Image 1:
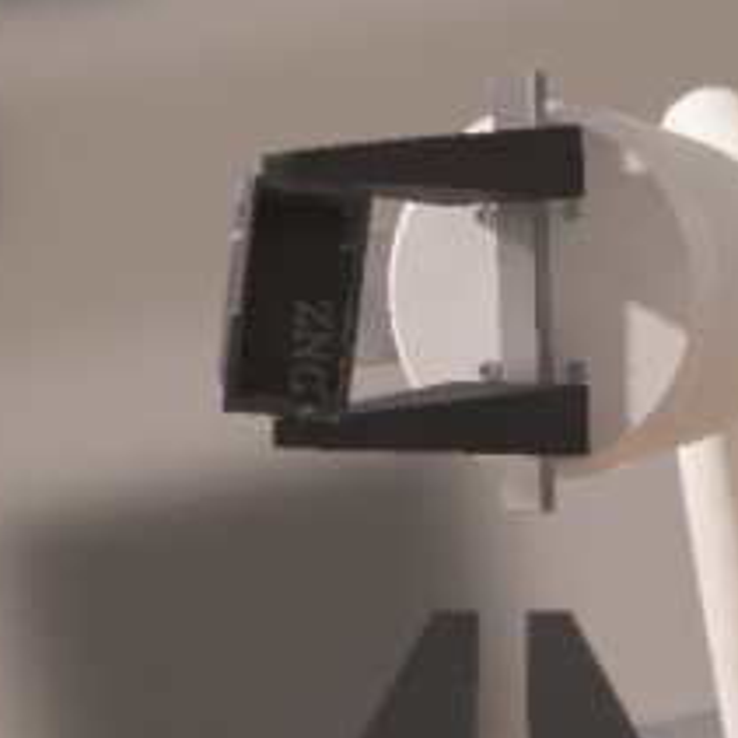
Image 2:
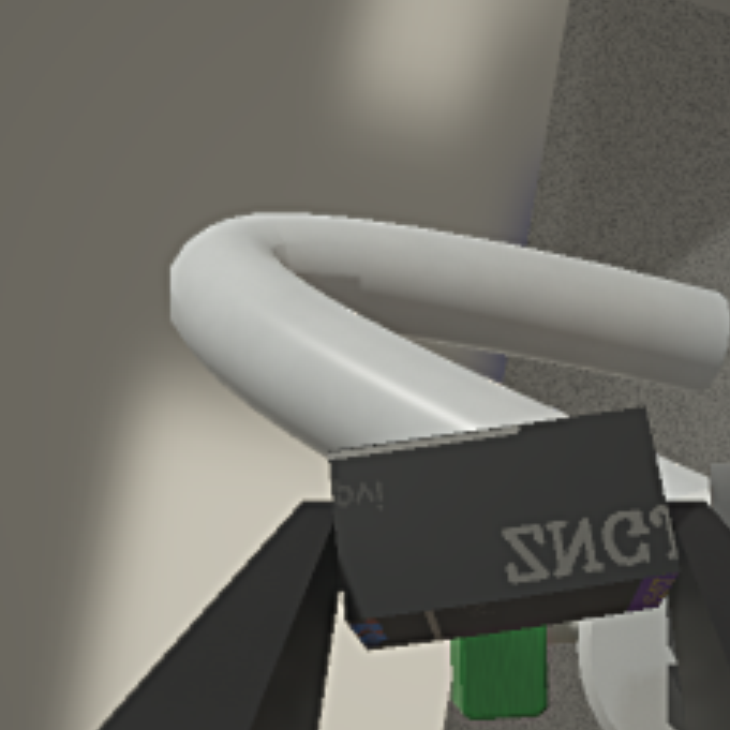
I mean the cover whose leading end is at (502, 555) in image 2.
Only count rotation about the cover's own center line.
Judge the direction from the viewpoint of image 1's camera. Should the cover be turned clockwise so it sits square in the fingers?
no

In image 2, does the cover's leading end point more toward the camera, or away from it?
away

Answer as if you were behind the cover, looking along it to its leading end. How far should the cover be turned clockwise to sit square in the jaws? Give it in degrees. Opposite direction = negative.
9

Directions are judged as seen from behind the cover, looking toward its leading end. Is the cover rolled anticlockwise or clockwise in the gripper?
anticlockwise

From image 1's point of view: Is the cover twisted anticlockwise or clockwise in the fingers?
clockwise
